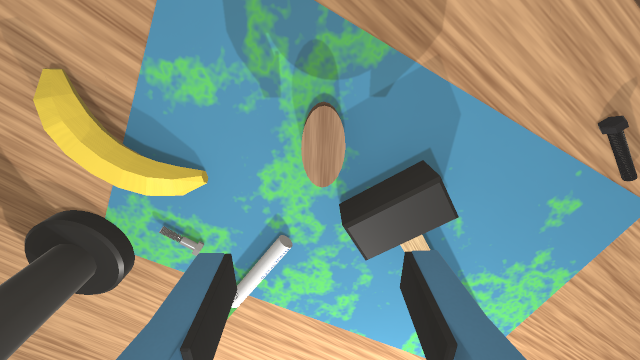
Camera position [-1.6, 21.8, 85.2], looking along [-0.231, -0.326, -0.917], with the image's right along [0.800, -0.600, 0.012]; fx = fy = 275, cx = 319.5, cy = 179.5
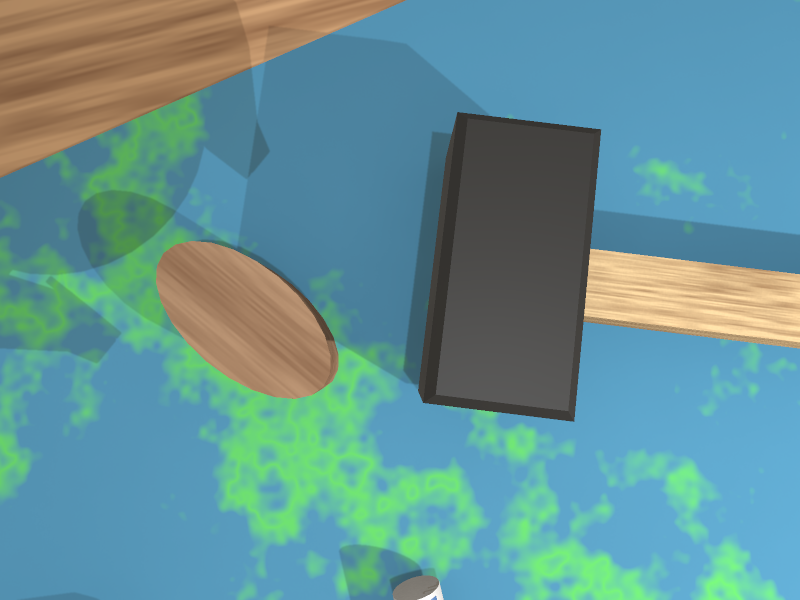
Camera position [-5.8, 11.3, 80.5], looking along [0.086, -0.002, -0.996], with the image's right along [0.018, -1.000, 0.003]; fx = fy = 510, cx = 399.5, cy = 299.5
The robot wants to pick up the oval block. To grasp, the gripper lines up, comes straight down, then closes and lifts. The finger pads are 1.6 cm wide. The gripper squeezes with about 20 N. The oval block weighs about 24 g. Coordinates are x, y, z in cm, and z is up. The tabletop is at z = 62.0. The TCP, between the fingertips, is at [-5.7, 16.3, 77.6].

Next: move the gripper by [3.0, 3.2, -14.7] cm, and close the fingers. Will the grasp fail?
Yes

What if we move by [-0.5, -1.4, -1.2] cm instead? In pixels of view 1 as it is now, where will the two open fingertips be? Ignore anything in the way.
[259, 278] and [401, 276]

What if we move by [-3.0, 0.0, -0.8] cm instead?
[185, 293] and [331, 291]

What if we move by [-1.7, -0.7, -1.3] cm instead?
[224, 279] and [365, 277]

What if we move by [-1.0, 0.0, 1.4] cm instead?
[200, 318] and [388, 315]
